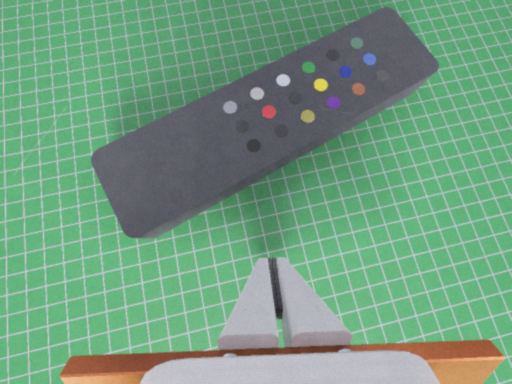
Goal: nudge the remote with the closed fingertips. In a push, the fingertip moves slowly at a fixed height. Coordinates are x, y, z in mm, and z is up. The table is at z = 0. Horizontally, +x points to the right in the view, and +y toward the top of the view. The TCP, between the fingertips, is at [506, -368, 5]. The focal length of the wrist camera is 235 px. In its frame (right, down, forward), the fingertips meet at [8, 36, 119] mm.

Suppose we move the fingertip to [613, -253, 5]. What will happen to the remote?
It slides along with almost no turn.

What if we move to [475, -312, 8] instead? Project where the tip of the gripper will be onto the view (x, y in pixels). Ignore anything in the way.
[213, 155]

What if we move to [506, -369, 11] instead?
[272, 264]

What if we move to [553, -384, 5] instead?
[366, 296]
